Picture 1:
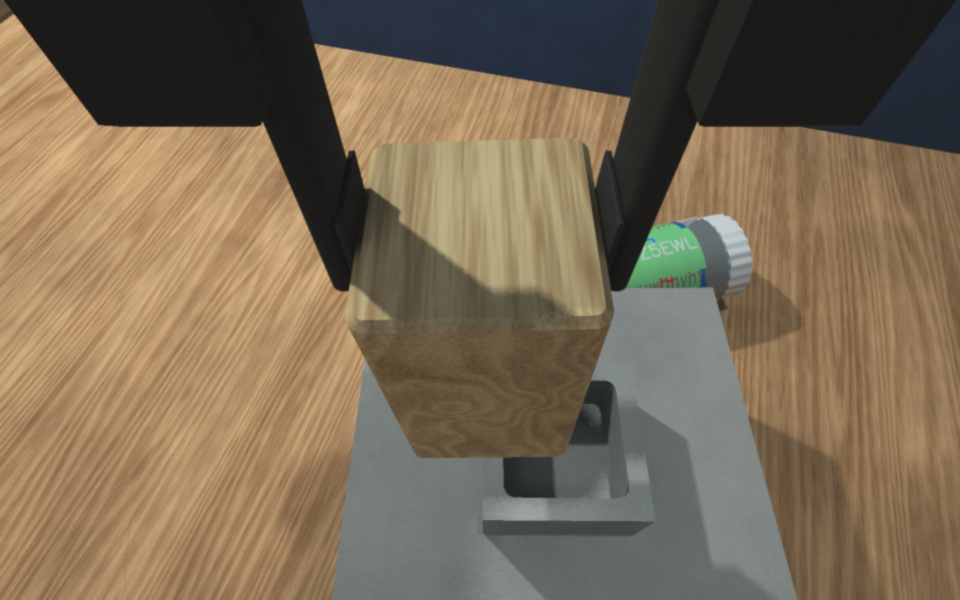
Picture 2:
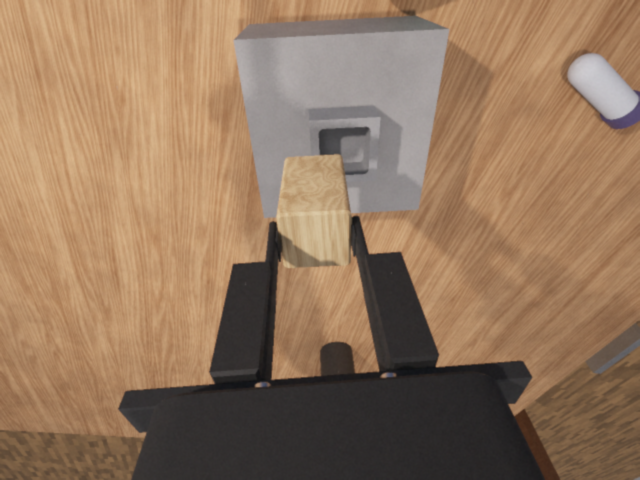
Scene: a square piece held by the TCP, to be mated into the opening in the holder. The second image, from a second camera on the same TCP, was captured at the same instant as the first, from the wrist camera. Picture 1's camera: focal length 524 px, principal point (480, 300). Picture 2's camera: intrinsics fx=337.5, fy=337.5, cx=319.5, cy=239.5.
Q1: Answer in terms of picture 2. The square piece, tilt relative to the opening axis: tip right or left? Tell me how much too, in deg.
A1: right, 1°
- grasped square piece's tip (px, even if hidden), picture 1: (489, 386)
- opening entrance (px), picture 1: (562, 435)
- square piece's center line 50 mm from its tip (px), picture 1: (480, 259)
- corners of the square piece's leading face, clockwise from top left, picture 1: (425, 328), (551, 326), (561, 452), (418, 454)
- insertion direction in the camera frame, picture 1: [0.02, 0.53, 0.85]
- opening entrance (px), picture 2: (344, 152)
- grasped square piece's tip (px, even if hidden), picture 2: (315, 180)
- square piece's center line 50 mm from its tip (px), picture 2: (315, 230)
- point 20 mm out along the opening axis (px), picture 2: (347, 165)
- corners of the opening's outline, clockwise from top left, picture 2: (318, 129), (371, 126), (368, 173), (320, 176)
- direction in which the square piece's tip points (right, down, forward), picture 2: [-0.01, -0.63, 0.78]
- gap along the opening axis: 37 mm
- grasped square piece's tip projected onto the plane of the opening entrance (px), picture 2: (313, 154)
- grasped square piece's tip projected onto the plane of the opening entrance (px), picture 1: (489, 435)
